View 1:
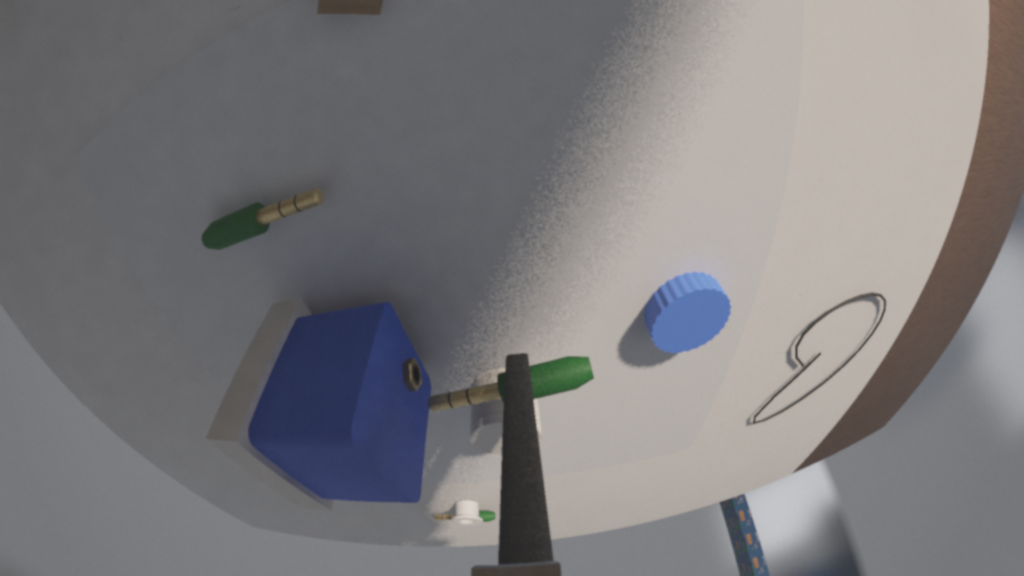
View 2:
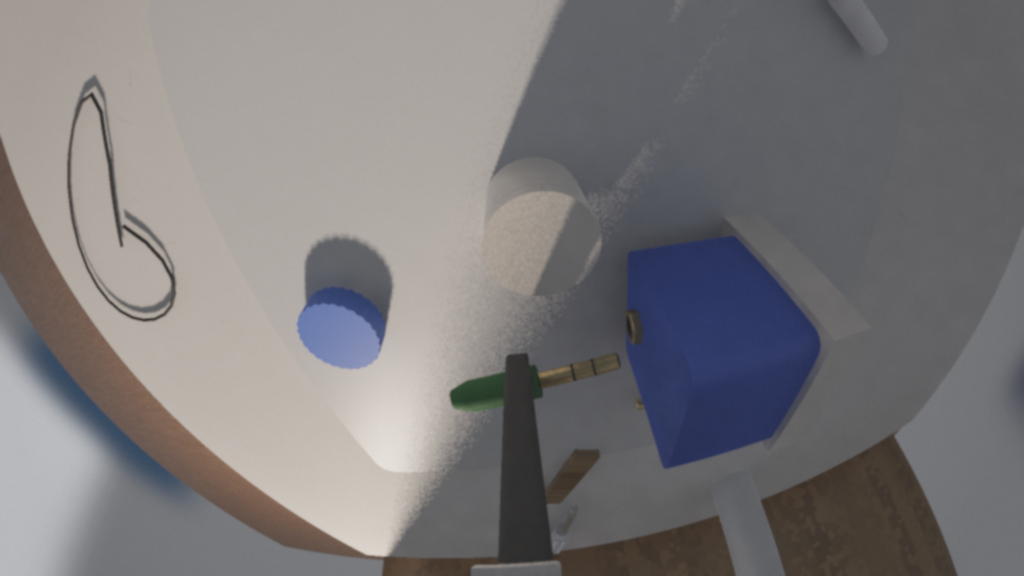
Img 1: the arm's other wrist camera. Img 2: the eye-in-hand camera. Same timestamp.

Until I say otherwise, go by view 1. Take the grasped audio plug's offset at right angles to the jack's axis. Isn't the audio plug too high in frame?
No
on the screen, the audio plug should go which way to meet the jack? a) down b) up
b
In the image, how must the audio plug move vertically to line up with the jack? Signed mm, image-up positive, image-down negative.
+12.8 mm
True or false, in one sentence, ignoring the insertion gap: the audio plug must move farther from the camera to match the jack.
True, it must move farther from the camera.
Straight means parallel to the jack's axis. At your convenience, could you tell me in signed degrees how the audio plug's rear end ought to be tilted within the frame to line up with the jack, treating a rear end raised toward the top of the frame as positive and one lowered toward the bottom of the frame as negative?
-5°
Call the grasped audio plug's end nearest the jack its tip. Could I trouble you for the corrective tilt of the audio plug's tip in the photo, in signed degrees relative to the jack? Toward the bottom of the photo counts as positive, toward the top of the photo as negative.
-5°
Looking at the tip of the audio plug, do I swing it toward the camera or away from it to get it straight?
Toward
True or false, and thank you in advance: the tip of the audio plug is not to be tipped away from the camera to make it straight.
True
